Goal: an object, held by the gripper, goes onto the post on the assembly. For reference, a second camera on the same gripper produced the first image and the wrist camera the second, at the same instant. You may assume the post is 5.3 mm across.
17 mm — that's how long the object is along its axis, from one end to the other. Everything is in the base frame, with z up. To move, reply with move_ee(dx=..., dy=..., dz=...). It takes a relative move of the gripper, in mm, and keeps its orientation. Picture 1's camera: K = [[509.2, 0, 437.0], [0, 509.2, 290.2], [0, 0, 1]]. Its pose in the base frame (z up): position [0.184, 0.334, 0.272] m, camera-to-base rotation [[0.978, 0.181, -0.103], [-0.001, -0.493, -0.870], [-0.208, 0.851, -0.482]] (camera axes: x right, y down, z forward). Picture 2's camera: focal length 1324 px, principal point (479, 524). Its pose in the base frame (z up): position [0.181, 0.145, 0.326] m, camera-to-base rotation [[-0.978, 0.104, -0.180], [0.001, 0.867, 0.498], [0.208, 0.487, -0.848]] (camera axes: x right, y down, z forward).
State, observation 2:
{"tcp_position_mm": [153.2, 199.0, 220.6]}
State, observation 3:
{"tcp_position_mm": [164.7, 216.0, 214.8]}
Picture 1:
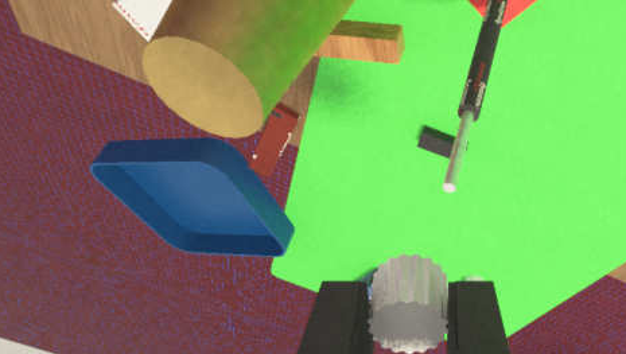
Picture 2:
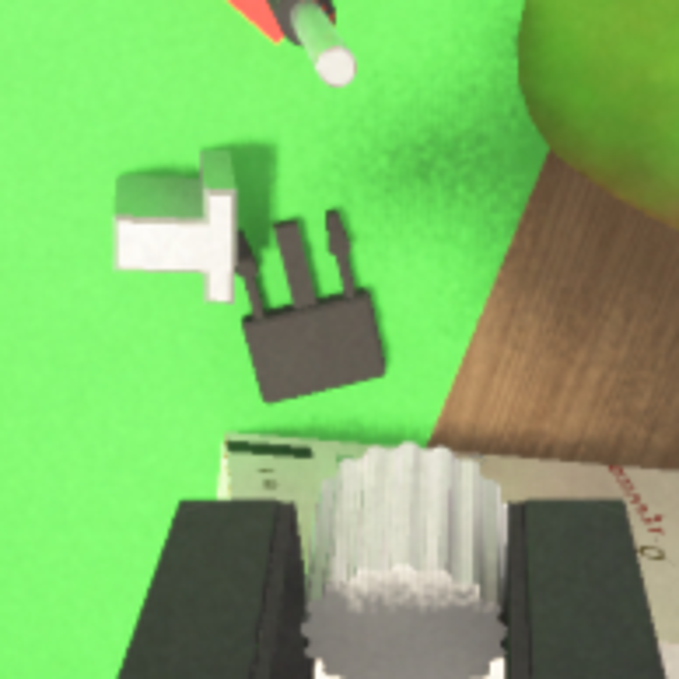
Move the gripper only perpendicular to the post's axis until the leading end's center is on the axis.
move_ee(dx=-1.4, dy=-33.7, dz=0.0)
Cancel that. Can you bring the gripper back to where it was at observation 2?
move_ee(dx=-11.5, dy=-17.0, dz=5.8)
